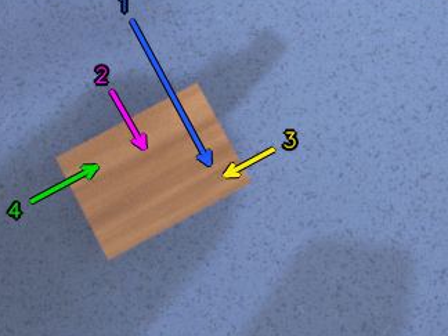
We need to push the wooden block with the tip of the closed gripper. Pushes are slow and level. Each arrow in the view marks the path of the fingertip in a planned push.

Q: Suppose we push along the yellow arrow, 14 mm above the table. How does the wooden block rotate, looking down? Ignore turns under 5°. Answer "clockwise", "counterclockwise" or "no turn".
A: clockwise

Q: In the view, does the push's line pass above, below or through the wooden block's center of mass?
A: Below it

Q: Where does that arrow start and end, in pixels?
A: From [272, 149] to [225, 175]
